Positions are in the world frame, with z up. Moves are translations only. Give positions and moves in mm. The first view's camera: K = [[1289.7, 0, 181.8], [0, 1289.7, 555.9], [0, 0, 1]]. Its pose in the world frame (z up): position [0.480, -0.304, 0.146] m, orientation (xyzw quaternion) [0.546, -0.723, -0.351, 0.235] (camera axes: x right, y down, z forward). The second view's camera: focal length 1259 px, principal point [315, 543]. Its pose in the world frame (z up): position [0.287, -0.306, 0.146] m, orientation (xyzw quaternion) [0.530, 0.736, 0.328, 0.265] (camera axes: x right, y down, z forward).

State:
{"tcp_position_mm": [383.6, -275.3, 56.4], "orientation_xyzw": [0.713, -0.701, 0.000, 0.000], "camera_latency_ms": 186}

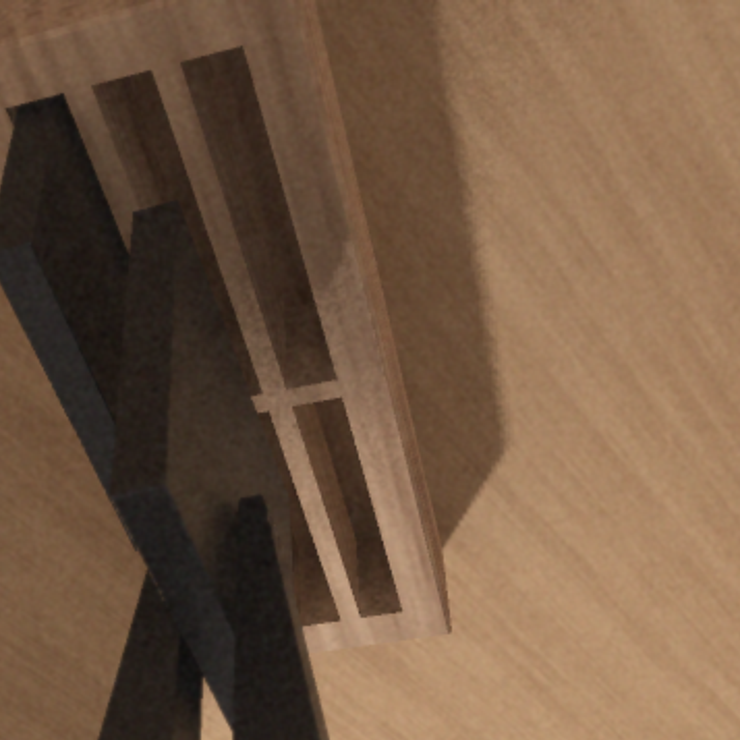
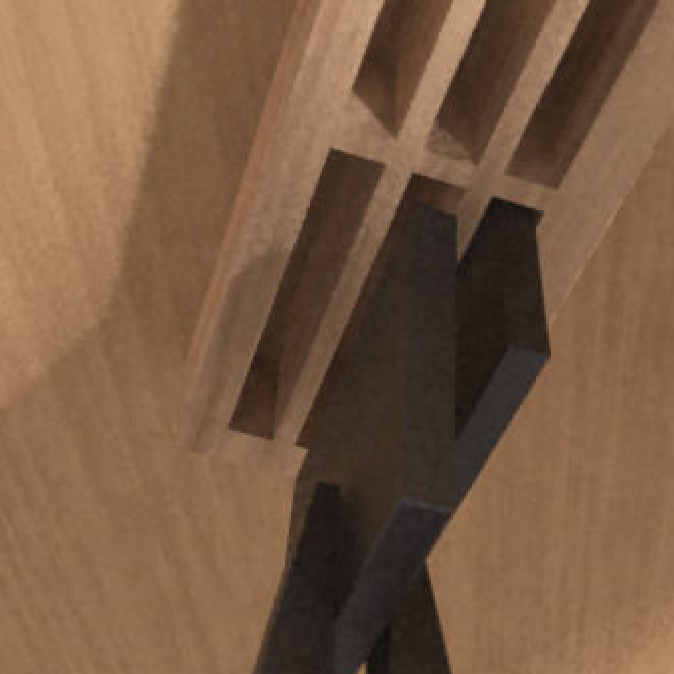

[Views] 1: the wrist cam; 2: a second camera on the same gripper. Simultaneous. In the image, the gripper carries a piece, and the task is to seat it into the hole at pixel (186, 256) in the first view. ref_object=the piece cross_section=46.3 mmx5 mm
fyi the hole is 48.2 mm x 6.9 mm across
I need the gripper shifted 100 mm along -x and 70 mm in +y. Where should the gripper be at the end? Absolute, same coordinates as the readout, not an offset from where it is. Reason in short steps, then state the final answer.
Now at [383.6, -275.3, 56.4]
Move by [-100.0, 70.0, 0.0]
x: 383.6 - 100.0 = 283.6
y: -275.3 + 70.0 = -205.3
z: 56.4 + 0.0 = 56.4
Answer: [283.6, -205.3, 56.4]
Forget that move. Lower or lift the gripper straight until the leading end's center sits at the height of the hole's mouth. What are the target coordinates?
[383.6, -275.3, 42.5]
